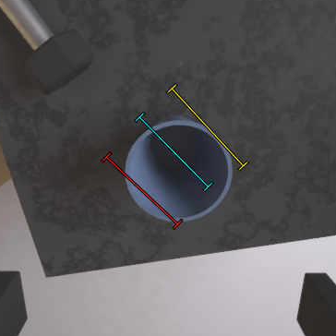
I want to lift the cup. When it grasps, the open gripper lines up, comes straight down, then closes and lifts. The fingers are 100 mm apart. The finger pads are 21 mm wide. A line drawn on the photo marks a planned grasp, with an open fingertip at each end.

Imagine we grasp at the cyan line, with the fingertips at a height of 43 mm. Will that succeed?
Yes.
